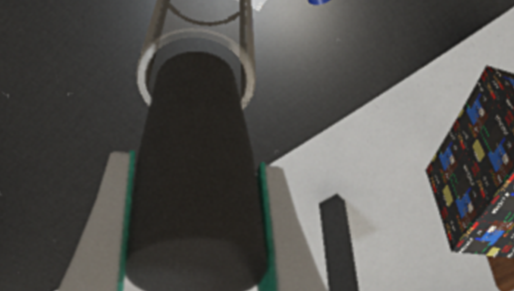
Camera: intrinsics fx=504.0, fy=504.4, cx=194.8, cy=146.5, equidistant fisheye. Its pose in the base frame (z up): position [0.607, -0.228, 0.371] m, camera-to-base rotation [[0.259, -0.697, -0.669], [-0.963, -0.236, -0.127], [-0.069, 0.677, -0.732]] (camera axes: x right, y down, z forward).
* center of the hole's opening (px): x=195, y=81
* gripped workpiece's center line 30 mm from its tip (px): x=195, y=217
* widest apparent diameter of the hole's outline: 103 px
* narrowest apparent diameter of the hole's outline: 83 px
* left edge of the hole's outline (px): x=144, y=76
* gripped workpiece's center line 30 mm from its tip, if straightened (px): x=181, y=202
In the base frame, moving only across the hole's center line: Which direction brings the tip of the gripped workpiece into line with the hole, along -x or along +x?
-x
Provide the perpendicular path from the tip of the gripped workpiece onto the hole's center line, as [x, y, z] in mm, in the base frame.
[-0.8, -0.1, 0.0]
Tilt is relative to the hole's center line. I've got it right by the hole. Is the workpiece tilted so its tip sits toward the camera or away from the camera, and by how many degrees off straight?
Tip toward the camera, 6°
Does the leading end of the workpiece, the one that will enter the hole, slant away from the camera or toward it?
toward
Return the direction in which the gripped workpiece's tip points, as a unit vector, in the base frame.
[0.10, 0.10, -0.99]
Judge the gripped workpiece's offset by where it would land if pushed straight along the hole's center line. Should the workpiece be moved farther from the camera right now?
Yes
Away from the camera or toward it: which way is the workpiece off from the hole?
toward
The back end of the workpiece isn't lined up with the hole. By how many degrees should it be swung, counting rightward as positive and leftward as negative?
-5°
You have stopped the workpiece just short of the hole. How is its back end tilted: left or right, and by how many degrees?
Right, 5°
